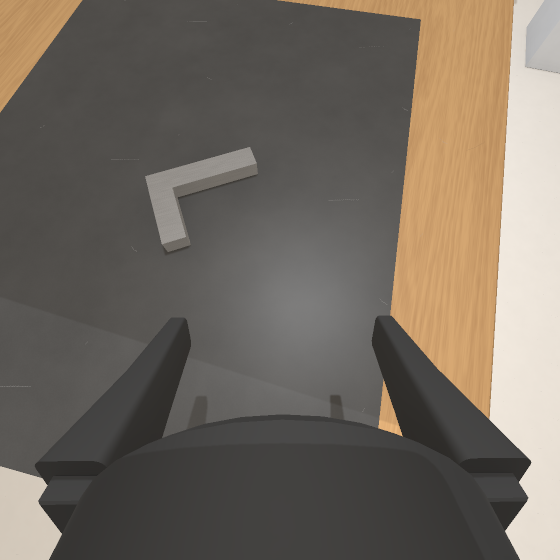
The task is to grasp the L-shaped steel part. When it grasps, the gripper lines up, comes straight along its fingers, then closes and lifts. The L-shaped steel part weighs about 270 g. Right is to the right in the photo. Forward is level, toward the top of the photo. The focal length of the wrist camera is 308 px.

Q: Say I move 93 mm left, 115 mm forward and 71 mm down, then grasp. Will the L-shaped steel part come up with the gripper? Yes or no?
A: No

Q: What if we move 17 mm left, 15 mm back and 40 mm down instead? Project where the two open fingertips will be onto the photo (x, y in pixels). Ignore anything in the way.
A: [174, 375] and [322, 374]

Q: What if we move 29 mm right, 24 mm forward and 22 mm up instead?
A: [253, 257] and [457, 255]

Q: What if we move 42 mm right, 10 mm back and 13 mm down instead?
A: [287, 359] and [460, 358]

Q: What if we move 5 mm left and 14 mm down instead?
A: [186, 337] and [354, 335]

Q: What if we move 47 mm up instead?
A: [142, 298] and [420, 296]

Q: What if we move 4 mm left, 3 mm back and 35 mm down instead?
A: [199, 350] and [347, 349]

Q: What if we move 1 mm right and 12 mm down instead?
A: [199, 336] and [368, 335]

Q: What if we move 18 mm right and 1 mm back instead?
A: [230, 334] and [415, 333]
